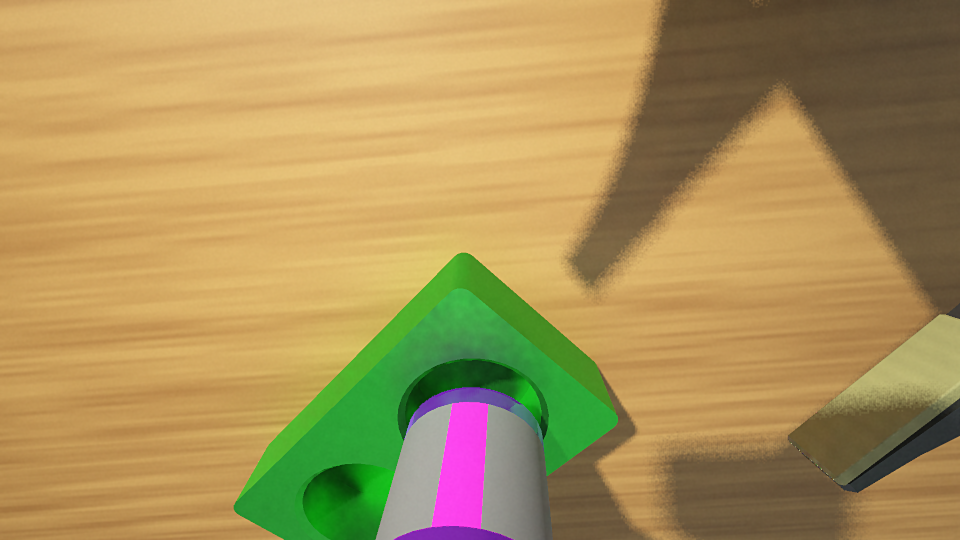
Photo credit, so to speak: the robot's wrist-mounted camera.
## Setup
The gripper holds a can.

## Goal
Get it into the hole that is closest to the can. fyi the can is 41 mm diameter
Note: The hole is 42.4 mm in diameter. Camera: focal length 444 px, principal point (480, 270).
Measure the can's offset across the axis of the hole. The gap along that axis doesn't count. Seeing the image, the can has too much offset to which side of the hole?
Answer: The right
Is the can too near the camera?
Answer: No
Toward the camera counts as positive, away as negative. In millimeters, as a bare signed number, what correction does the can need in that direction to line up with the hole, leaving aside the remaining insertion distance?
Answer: 3.9
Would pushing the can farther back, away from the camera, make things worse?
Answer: Yes
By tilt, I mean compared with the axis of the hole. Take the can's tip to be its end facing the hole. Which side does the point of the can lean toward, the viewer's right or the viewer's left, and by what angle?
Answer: The viewer's right, 3°
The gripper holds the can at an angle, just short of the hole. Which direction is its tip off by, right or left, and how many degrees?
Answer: Right, 3 degrees
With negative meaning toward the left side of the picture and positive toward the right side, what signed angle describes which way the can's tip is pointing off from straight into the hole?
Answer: +3°
